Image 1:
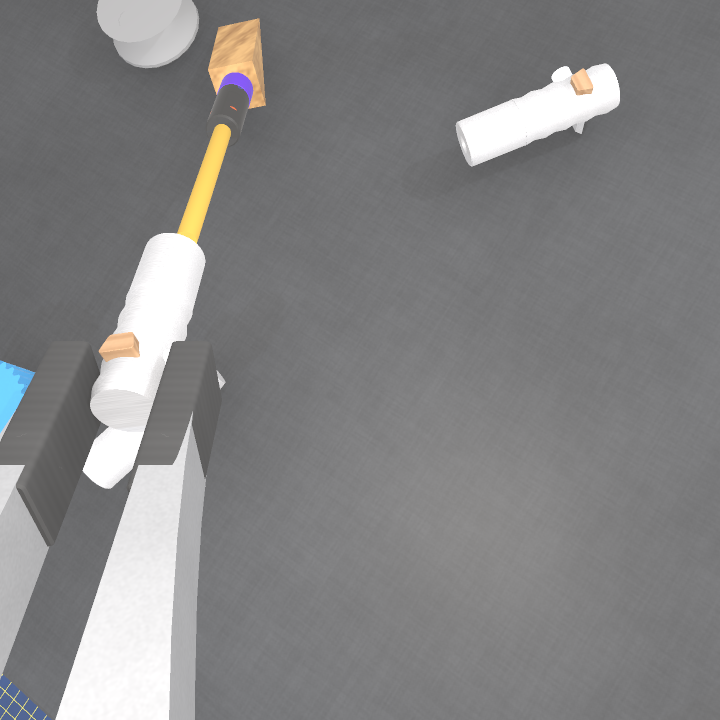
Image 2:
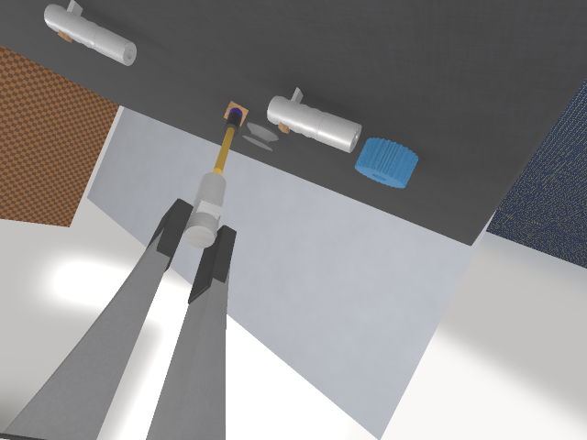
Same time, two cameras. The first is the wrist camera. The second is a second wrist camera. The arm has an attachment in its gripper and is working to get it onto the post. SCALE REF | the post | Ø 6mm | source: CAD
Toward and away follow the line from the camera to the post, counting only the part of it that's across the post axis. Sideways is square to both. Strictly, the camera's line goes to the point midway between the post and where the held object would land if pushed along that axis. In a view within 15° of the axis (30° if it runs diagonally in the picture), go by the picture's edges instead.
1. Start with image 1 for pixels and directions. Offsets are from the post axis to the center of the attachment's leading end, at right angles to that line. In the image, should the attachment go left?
No

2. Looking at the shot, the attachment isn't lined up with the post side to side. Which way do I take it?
Right

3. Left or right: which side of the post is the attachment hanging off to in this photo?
left

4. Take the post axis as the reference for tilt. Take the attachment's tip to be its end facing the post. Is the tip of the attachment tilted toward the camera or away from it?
toward

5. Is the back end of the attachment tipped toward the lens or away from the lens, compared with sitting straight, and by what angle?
Away from the lens, 3°

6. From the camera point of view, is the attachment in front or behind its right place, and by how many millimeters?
In front, 1.7 mm

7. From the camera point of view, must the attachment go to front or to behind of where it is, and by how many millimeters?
To behind, 1.7 mm

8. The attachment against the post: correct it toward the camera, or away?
away
